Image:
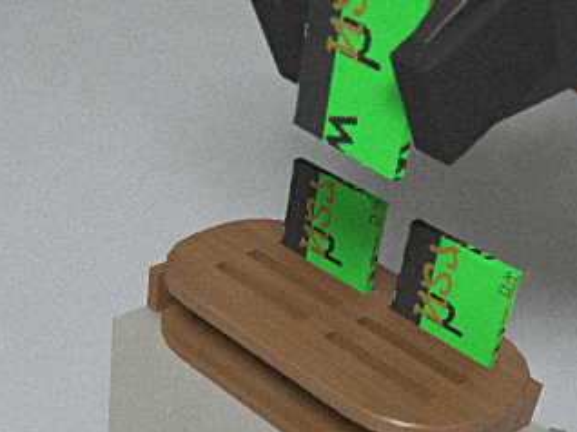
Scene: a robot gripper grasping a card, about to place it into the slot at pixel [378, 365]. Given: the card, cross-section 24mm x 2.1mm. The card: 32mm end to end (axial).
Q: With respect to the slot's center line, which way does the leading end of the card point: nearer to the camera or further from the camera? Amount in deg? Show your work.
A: If it were straight, the card would be seen about 67° from end-on
It's seen about 66° from end-on
Its back end leans 67 - 66 = 1° nearer to the camera, so its leading end points further from the camera
Answer: 1 deg further
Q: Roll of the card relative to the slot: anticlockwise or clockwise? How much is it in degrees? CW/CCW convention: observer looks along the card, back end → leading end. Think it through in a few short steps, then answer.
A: Across its leading end, its midline runs from (297, 123) to (398, 180)
Matched to the slot, that would run from (293, 124) to (402, 179)
So it's rolled about 5° clockwise
Answer: 5 deg clockwise
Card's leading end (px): (345, 150)
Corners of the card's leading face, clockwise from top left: (292, 124), (302, 121), (403, 179), (393, 182)
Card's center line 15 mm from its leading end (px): (361, 58)
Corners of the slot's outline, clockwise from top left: (321, 336), (334, 330), (437, 395), (425, 402)
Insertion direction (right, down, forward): [-0.07, 0.78, 0.62]
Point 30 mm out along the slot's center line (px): (411, 218)
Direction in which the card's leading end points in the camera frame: [-0.06, 0.77, 0.63]
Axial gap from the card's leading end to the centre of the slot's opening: 40.6 mm
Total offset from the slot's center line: 12.8 mm
